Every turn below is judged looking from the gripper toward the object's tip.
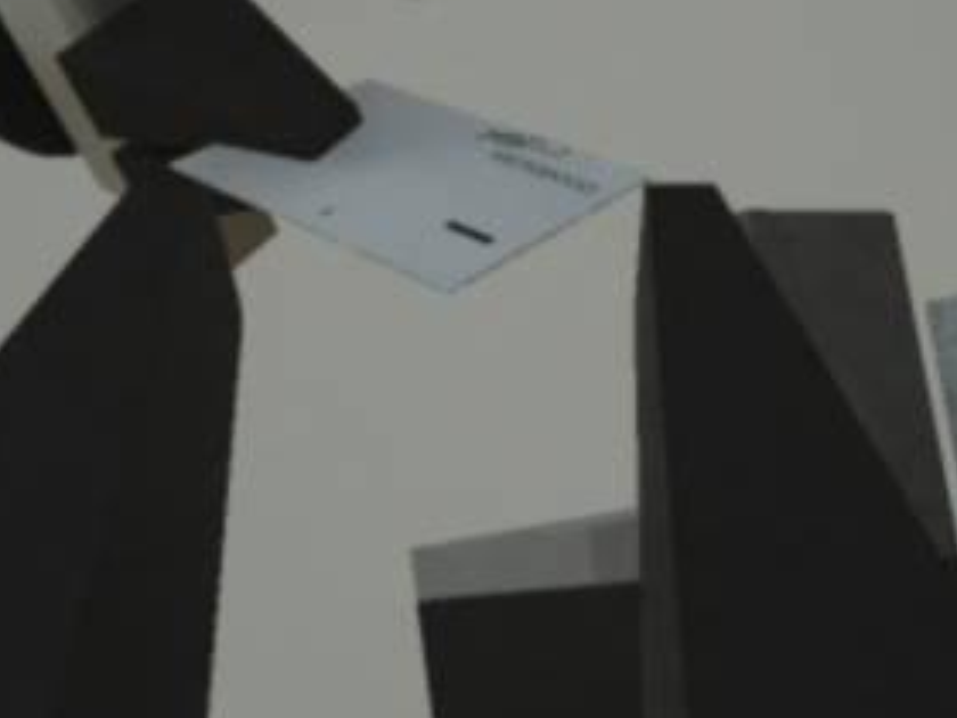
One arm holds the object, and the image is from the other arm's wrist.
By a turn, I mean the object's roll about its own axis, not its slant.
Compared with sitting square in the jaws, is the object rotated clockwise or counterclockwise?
counterclockwise
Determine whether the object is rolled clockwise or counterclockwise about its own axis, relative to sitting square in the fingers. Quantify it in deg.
15 degrees counterclockwise
